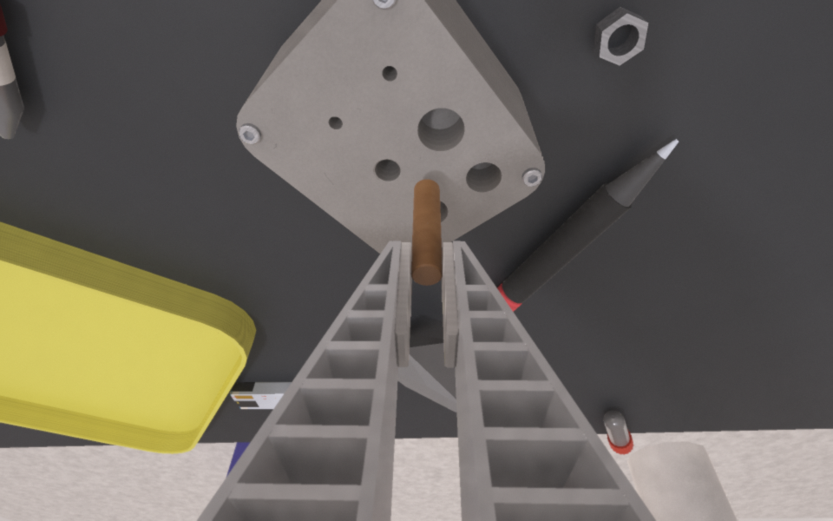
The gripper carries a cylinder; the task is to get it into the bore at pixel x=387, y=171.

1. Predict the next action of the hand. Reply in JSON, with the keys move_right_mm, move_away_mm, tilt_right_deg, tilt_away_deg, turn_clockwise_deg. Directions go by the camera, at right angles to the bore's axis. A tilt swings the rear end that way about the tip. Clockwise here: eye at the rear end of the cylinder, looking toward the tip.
{"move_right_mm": -11.1, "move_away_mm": -0.2, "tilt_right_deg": 0, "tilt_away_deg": 0, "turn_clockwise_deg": 0}
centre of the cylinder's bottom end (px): (426, 189)
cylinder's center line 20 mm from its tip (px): (426, 239)
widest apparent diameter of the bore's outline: 26 px
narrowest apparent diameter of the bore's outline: 21 px
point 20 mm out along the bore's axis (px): (382, 217)
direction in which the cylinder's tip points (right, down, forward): [0.02, -0.71, 0.70]
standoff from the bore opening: 6.9 mm
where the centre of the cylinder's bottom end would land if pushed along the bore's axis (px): (426, 174)
